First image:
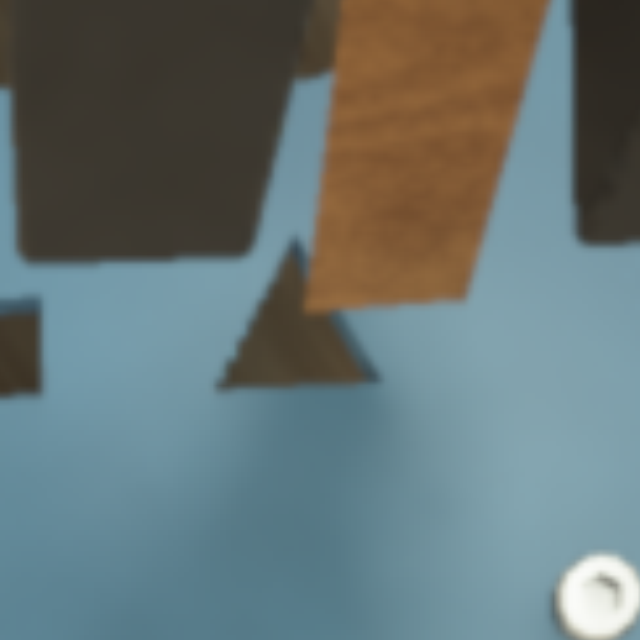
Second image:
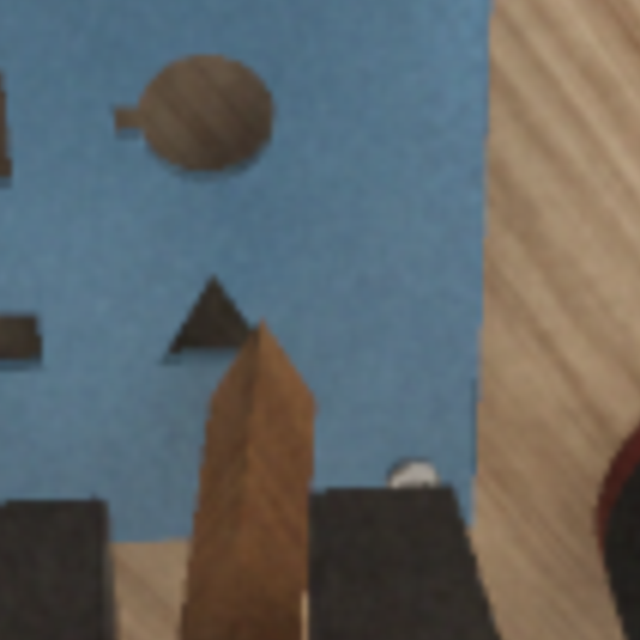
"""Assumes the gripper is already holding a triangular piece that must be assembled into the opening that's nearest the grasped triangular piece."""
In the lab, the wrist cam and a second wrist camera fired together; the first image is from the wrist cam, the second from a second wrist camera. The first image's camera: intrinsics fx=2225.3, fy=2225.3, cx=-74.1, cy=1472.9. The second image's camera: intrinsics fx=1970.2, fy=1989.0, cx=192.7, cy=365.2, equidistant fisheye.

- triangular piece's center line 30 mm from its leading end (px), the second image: (239, 612)
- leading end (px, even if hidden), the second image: (262, 368)
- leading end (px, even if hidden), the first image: (383, 263)
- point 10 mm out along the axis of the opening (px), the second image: (218, 400)
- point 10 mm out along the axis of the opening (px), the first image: (325, 250)
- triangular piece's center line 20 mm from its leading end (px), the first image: (424, 51)
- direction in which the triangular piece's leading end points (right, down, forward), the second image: [0.08, -0.52, 0.85]
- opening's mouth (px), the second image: (215, 333)
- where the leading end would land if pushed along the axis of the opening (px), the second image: (259, 324)
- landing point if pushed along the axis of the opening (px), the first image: (360, 320)
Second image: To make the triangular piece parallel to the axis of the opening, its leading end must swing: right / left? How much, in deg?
left, 5°
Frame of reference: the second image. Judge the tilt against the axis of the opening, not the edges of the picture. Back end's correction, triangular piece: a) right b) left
a
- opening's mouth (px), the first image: (296, 335)
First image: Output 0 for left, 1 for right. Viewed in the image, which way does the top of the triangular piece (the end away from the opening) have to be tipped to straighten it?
1
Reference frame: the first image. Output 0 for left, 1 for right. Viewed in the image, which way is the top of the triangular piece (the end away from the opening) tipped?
0
